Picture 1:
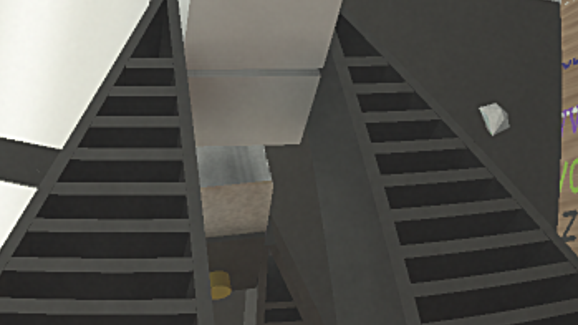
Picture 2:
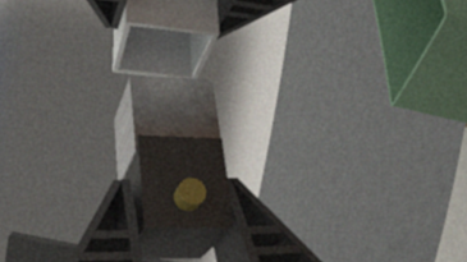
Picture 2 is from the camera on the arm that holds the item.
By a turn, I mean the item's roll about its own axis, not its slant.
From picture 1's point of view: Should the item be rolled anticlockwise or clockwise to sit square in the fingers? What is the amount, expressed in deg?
Clockwise, 5°
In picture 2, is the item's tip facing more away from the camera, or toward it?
Away
